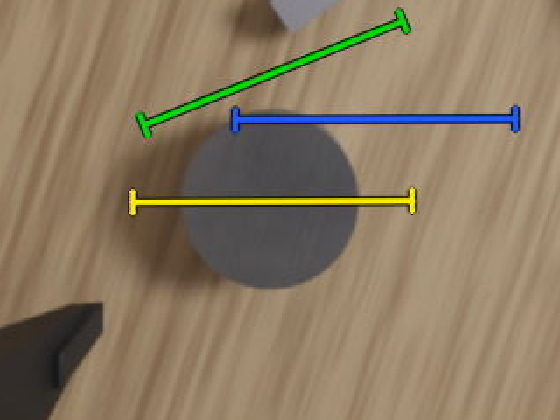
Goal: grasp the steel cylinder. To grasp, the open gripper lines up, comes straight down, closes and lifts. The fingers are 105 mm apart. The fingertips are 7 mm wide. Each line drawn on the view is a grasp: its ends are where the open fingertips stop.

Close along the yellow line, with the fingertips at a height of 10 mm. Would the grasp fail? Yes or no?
No
